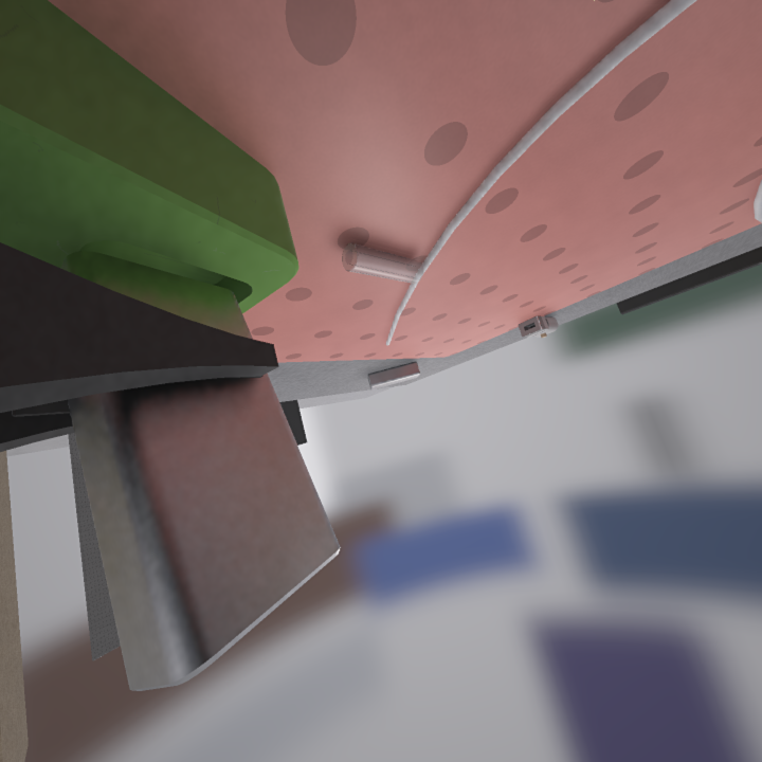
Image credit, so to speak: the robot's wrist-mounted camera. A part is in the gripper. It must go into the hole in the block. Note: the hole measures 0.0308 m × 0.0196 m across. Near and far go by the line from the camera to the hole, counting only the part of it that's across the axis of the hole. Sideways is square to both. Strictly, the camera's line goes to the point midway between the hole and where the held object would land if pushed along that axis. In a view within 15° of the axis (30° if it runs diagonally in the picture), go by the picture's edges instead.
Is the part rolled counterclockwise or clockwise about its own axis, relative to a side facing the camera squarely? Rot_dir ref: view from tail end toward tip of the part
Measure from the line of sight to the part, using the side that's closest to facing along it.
clockwise
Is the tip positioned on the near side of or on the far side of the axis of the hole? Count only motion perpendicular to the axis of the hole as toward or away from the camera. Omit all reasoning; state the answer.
near side
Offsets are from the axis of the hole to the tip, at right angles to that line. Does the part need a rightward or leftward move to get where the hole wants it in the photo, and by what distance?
Rightward, 3.2 mm
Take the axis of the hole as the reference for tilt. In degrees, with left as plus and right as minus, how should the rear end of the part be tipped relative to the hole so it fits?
+6°
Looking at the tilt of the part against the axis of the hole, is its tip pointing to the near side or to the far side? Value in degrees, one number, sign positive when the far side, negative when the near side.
11
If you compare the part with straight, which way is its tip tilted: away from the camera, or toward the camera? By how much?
Away from the camera, 11 degrees
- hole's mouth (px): [172, 288]
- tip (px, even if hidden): [155, 298]
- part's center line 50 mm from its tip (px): [235, 542]
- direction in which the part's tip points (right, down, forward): [-0.45, -0.86, 0.24]
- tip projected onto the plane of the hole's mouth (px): [152, 282]
